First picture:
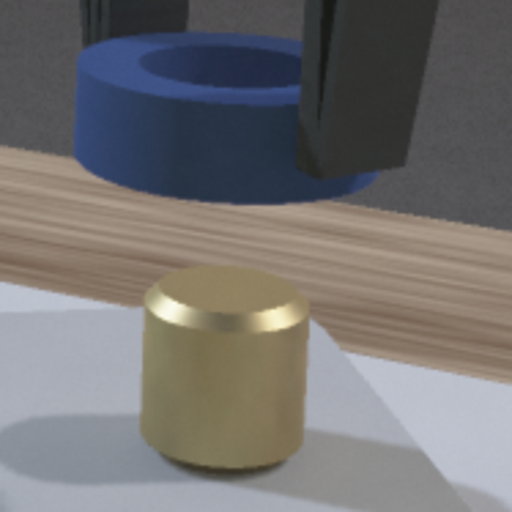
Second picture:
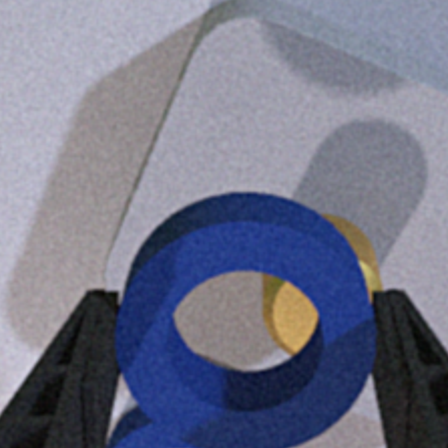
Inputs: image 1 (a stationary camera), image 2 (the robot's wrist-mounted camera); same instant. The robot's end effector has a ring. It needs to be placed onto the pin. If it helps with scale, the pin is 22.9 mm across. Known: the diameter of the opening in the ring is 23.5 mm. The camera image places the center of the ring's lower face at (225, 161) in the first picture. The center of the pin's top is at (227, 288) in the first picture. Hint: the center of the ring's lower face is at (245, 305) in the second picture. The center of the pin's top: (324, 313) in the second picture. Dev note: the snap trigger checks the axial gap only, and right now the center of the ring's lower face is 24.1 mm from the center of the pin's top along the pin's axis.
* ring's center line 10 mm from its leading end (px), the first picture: (229, 85)
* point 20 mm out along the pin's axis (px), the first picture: (232, 149)
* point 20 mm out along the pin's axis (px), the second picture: (330, 364)
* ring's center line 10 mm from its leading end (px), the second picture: (245, 335)
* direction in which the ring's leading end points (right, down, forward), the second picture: [0.00, -0.33, 0.94]
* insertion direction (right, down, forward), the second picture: [0.01, -0.31, 0.95]
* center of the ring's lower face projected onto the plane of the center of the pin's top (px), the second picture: (247, 248)
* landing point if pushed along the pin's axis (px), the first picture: (218, 338)

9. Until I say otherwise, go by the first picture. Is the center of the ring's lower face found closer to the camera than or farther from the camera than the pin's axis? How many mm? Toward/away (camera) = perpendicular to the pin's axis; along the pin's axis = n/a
closer, 19 mm

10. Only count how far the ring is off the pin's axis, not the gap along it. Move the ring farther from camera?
Yes

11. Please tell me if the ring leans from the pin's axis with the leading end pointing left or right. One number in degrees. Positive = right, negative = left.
-1

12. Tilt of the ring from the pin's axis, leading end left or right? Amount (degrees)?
left, 1°

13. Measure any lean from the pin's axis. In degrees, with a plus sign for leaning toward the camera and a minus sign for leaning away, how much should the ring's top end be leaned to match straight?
+2°

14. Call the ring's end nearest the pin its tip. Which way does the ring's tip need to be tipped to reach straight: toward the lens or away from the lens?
Away from the lens, by 2°.

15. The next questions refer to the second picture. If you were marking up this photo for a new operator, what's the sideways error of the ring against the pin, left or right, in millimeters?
Left, 13 mm

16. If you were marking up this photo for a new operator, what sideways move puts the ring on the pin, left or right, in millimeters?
Right, 13 mm
